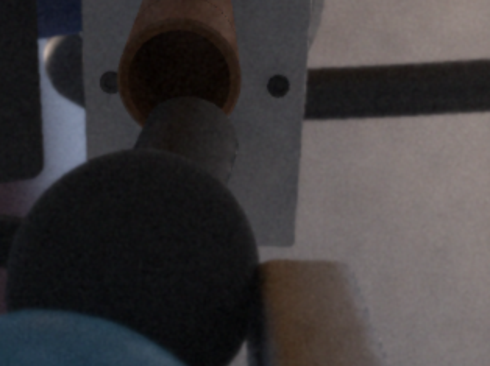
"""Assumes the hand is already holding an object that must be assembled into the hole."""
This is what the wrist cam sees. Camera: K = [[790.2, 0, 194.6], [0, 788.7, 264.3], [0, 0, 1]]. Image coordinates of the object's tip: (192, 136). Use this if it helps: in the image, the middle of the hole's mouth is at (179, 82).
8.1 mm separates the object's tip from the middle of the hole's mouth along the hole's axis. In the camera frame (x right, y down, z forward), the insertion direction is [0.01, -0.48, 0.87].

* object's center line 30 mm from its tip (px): (111, 340)
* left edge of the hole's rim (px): (127, 77)
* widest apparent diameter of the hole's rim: 103 px
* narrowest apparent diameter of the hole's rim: 100 px
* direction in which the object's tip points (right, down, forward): [0.22, -0.67, 0.70]
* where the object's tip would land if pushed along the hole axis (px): (193, 112)
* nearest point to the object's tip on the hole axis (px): (176, 103)
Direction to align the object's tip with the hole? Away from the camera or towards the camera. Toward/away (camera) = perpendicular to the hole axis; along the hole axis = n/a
towards
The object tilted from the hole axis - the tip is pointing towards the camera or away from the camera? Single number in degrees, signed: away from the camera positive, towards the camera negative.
-15.6
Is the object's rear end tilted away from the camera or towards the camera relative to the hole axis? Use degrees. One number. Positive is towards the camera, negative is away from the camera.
-15.6
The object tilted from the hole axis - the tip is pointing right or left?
right
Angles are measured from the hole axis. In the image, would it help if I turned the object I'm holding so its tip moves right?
No
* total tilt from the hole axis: 18.7 deg
